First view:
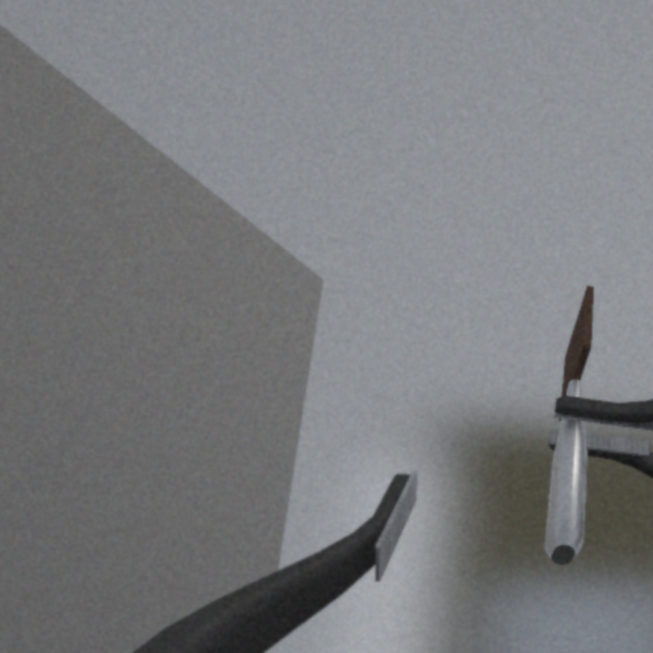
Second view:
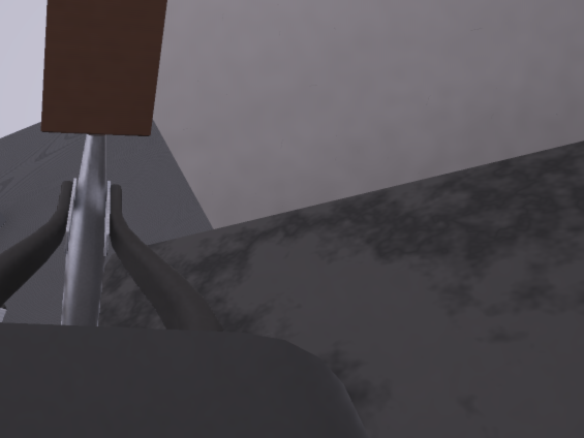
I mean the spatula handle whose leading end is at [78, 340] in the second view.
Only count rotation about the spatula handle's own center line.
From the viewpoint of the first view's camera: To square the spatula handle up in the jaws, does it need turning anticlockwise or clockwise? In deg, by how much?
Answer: anticlockwise, 7.0 deg

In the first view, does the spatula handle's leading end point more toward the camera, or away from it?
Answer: toward

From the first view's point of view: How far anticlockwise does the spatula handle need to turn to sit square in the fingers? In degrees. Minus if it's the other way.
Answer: 7.0

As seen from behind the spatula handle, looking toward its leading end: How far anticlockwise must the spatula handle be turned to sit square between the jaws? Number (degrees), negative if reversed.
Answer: -7.0
